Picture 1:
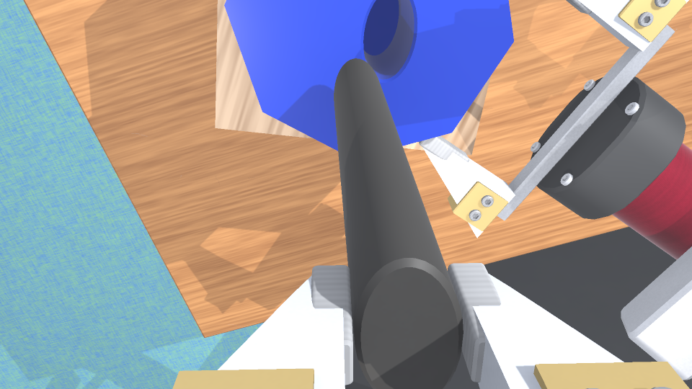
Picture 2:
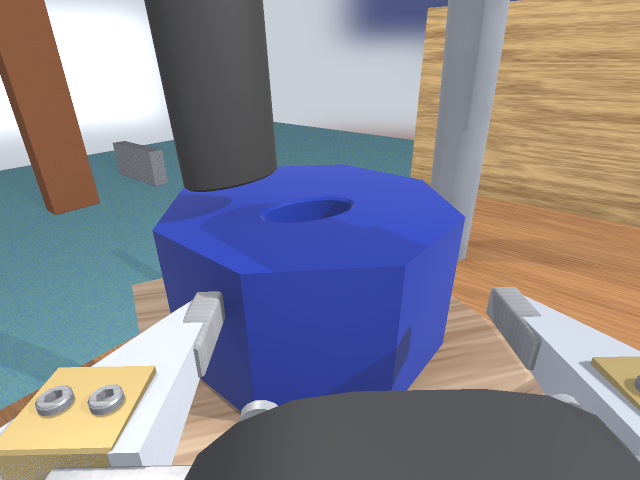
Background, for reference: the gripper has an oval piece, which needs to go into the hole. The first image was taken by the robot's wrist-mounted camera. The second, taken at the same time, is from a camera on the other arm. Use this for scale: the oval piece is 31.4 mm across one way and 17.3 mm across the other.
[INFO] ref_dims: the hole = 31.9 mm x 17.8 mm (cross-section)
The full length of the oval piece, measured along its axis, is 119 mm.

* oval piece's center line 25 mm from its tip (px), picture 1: [363, 127]

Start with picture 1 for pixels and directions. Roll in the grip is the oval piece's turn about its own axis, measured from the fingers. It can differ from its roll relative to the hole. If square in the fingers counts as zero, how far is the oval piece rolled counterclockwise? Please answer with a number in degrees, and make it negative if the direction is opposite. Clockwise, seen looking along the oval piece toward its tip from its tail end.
5

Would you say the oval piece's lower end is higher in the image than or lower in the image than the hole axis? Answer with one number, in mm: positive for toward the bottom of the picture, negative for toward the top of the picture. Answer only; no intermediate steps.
21

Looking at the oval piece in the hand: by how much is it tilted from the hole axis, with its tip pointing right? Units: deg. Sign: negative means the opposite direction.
-1
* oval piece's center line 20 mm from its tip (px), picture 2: [224, 112]
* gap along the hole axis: 11 mm
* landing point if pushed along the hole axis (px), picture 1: [356, 93]
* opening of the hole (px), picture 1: [388, 36]
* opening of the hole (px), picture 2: [309, 208]

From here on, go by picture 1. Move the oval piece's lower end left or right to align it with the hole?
right

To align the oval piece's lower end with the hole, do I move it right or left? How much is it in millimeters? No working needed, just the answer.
11 mm right

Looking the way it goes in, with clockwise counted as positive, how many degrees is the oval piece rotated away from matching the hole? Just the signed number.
-13

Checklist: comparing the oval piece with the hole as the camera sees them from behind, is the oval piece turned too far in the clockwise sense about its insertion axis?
No
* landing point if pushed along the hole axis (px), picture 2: [237, 211]
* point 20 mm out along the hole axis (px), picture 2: [308, 148]
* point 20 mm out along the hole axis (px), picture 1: [395, 46]
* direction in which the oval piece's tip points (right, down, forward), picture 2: [0.03, 0.88, 0.47]
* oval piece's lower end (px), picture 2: [233, 178]
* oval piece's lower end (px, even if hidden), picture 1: [358, 101]

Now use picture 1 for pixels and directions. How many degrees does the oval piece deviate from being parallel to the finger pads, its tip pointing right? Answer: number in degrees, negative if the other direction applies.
-2

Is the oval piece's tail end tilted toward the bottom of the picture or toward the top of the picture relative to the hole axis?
down

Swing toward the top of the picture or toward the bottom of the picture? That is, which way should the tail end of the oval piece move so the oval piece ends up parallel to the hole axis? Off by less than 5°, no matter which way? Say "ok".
ok

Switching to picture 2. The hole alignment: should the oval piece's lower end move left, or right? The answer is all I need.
right

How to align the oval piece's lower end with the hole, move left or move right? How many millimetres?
24 mm right
